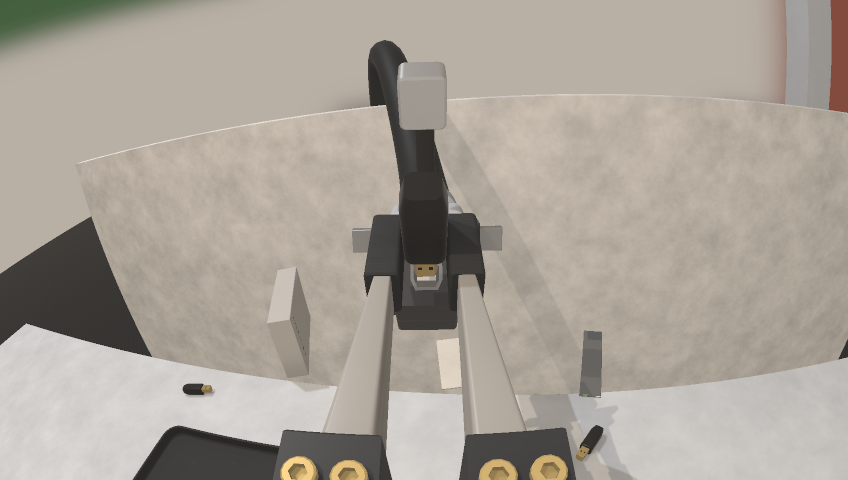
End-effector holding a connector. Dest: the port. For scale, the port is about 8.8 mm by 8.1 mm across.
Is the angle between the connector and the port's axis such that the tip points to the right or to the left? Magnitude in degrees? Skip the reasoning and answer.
0°
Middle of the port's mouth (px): [426, 276]
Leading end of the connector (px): [425, 267]
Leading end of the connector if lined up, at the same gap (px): [426, 267]
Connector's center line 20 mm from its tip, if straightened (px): [424, 233]
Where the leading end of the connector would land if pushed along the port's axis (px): [425, 276]
